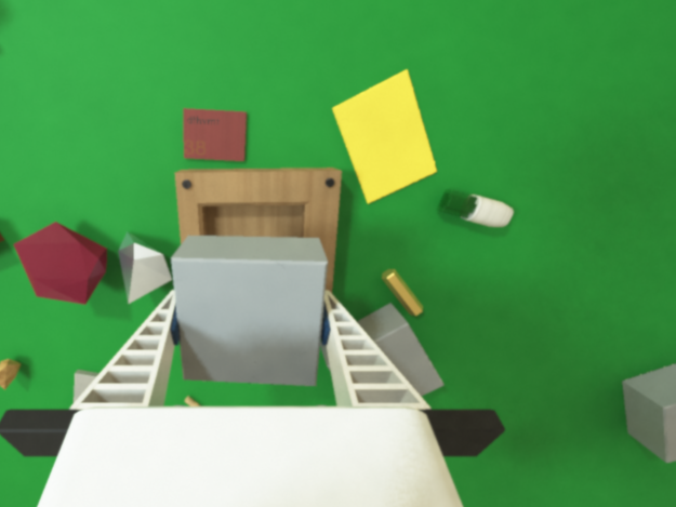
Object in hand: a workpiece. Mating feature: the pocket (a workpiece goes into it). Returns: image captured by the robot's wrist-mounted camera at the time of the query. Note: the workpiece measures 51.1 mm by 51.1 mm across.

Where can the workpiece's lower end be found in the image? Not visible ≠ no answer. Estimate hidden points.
[252, 293]
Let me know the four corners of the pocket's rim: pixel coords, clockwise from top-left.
[201, 206], [305, 205], [301, 299], [207, 300]
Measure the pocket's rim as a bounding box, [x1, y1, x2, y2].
[201, 205, 305, 300]
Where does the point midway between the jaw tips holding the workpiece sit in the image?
[250, 298]
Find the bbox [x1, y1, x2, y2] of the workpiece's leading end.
[191, 236, 316, 344]
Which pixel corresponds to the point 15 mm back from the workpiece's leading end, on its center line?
[250, 312]
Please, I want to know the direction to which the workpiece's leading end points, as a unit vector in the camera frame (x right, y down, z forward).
[0.07, -0.39, 0.92]
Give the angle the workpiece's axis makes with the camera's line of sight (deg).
28
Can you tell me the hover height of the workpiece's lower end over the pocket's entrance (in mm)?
41
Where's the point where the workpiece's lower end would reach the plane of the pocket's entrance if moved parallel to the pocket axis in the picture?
[252, 261]
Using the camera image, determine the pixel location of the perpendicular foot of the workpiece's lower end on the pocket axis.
[254, 287]
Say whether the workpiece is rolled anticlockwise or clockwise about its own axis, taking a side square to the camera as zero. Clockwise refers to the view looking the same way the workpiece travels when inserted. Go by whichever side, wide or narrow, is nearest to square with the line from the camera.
anticlockwise
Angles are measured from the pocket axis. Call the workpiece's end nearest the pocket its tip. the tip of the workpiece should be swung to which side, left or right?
left
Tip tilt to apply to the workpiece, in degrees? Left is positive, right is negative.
+4°
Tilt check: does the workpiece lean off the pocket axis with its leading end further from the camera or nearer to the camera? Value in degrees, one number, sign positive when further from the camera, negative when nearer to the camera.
-2
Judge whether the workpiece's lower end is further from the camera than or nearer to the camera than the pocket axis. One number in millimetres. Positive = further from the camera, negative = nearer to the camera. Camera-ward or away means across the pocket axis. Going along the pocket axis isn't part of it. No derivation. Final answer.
3
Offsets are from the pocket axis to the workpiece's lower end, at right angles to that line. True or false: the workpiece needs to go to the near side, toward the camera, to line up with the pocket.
True
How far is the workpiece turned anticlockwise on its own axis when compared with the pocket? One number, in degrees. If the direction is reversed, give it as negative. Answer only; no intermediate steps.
-1
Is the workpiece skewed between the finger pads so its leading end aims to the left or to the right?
right
